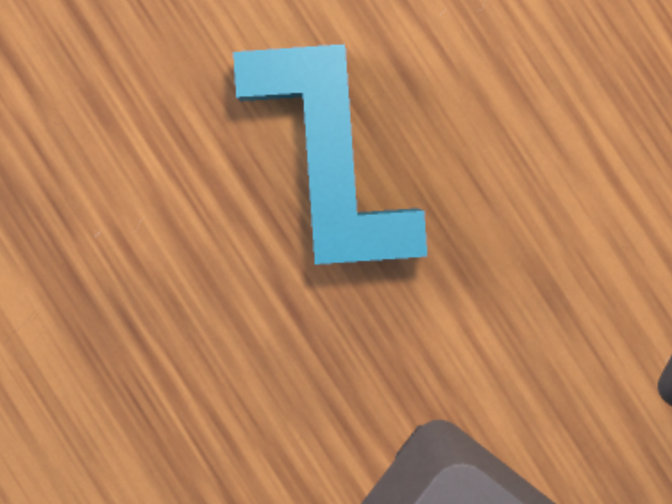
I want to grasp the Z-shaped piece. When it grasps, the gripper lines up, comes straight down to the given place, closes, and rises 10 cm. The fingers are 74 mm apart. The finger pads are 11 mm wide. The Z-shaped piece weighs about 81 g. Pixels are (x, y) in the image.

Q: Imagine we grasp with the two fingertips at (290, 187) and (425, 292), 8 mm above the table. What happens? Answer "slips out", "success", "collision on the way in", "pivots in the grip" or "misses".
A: slips out
